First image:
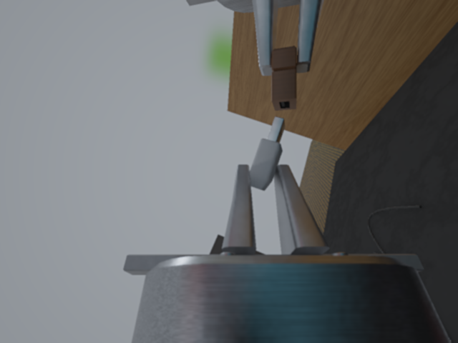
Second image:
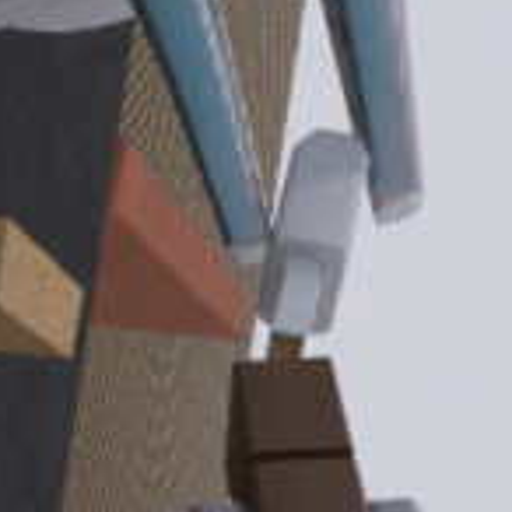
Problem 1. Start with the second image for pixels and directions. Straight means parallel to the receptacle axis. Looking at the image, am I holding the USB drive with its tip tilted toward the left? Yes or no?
Yes
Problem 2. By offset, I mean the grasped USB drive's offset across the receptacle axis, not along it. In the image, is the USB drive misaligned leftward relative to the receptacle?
No
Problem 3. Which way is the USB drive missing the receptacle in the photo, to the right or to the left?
It's missing it to the right.
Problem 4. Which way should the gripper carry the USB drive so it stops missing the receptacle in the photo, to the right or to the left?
It should carry it to the left.
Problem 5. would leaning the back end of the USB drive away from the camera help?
yes
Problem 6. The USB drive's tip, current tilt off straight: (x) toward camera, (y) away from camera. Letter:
y
